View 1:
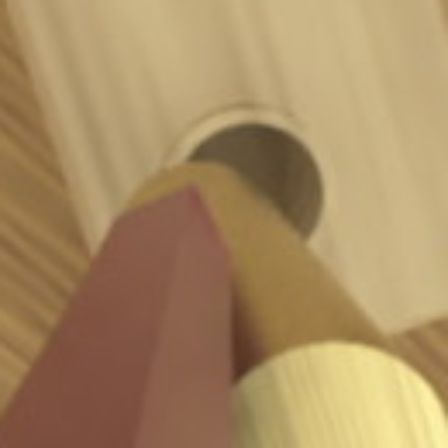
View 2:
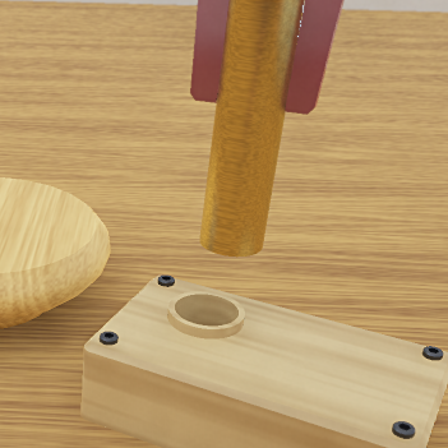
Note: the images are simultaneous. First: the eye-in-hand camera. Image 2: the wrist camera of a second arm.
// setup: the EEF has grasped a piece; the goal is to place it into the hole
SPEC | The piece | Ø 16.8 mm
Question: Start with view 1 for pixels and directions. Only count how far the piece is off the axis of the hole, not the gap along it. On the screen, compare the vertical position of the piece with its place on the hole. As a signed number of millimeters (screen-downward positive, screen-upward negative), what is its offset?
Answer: +0.7 mm

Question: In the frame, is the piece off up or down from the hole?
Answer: down

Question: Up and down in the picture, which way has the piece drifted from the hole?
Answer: Down

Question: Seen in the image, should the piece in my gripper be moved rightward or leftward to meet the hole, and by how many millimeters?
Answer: Rightward, 8.2 mm

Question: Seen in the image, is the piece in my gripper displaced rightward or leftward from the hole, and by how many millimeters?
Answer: Leftward, 8.2 mm

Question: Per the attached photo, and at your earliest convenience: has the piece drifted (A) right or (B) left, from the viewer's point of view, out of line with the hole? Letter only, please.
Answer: B
